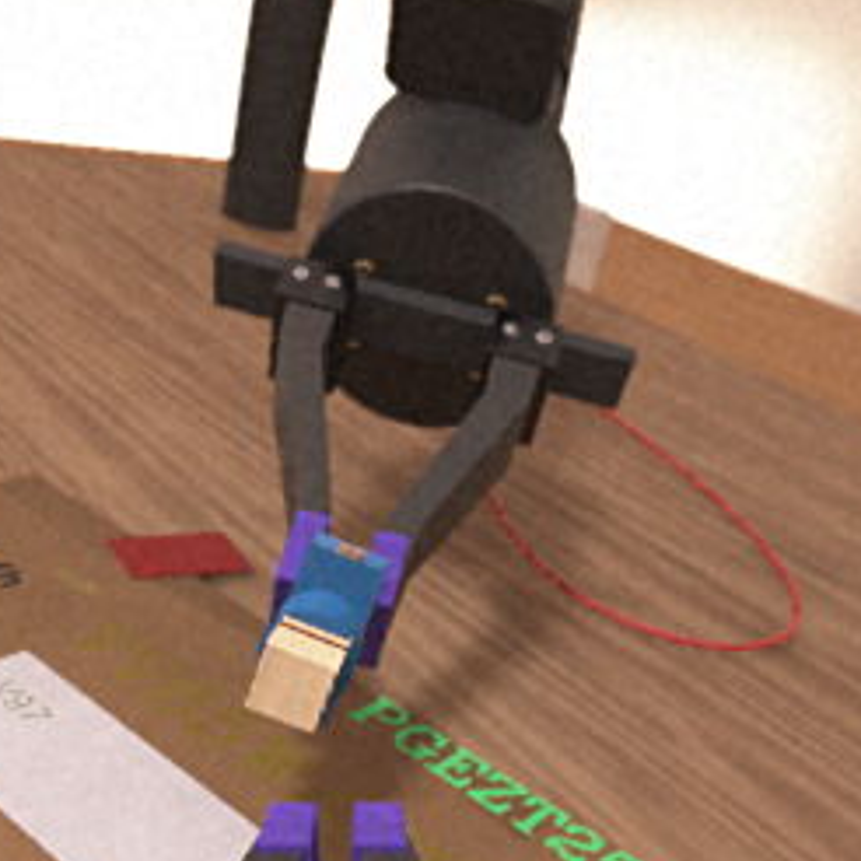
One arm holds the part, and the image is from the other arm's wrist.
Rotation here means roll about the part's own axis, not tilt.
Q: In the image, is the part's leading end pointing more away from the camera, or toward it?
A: toward

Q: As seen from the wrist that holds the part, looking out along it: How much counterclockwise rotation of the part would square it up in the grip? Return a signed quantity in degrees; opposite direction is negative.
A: -7.4

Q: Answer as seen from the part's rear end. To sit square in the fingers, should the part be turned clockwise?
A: yes

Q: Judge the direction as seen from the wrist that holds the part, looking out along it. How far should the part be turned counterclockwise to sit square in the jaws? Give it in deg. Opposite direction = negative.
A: -7.4
